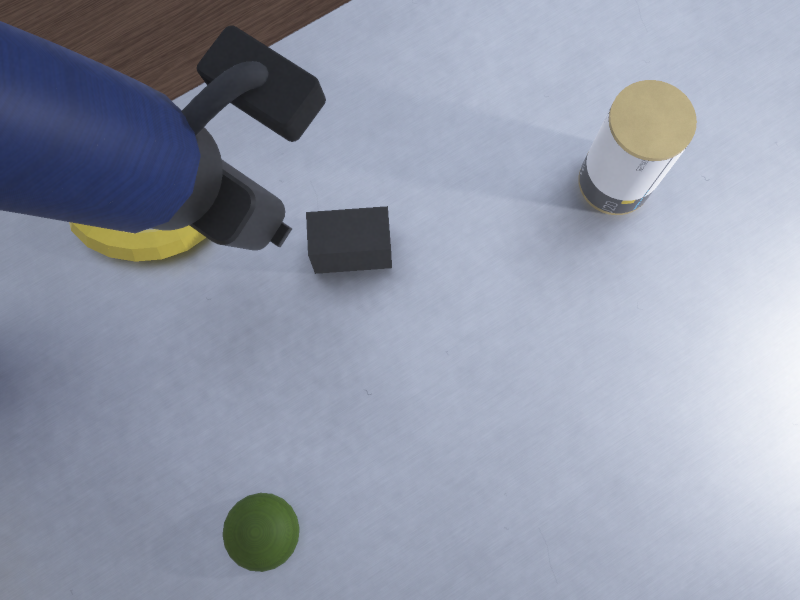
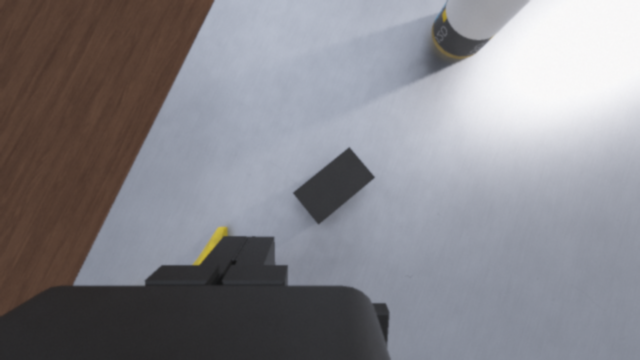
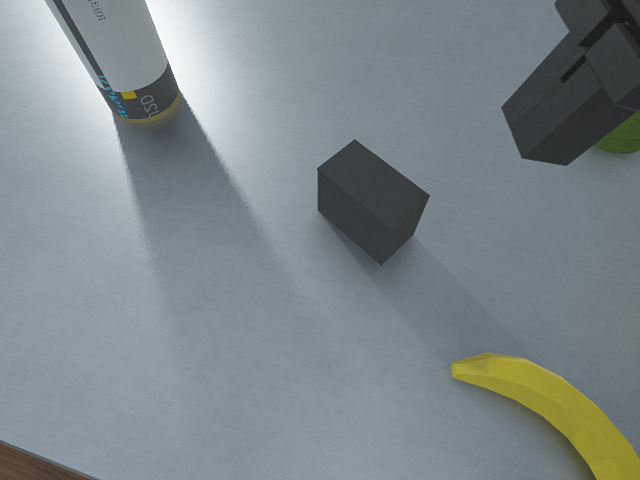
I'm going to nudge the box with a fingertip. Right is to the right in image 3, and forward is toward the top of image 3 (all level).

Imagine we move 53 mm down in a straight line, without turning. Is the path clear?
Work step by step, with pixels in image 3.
Path of the gripper's tip: [533, 136] to [485, 207]
Height above the table: 150 mm to 97 mm
Nothing is in the way.
Answer: Yes
